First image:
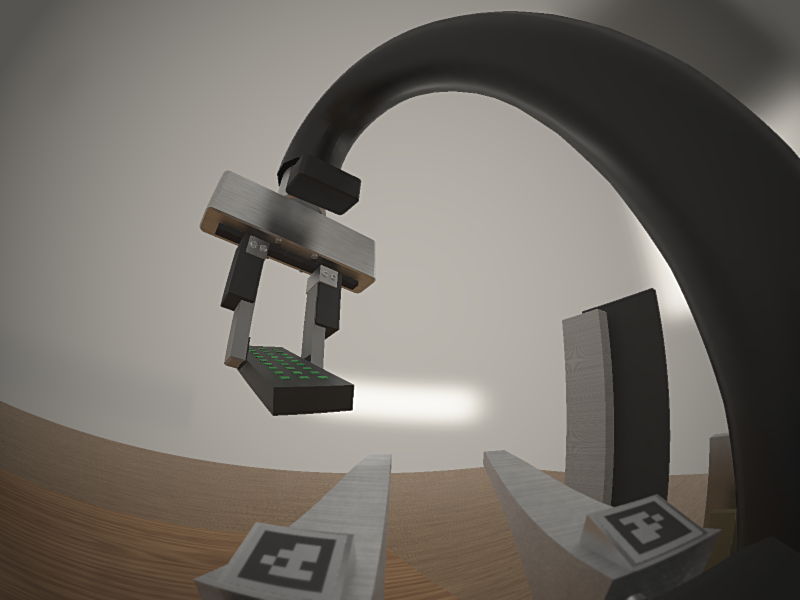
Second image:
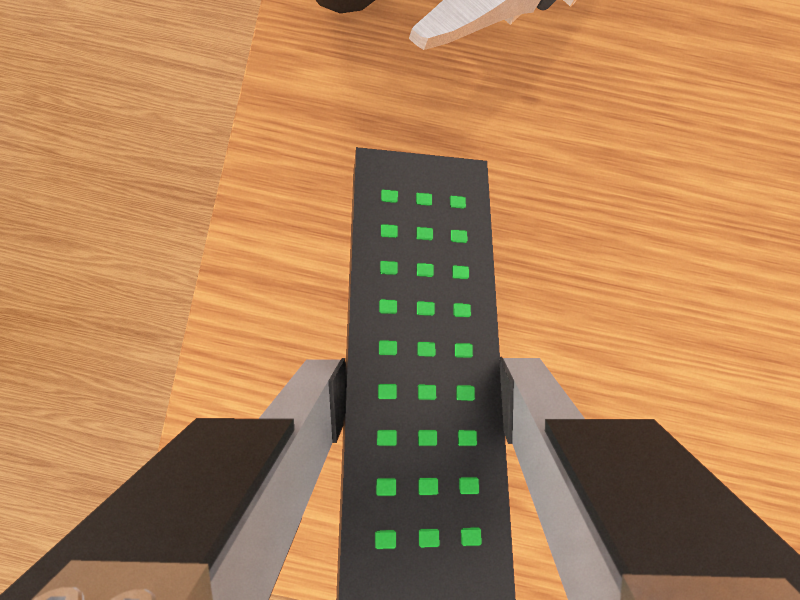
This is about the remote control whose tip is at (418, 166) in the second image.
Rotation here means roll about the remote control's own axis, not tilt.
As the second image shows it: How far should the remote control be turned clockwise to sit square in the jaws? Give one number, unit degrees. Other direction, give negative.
-13

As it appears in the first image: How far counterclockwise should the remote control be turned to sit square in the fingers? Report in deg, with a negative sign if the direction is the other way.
-13

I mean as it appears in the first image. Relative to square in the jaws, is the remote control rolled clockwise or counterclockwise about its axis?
Counterclockwise

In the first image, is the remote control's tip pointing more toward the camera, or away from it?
Toward

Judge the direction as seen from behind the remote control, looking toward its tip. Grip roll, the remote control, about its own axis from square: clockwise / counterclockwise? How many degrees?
Clockwise, 13 deg
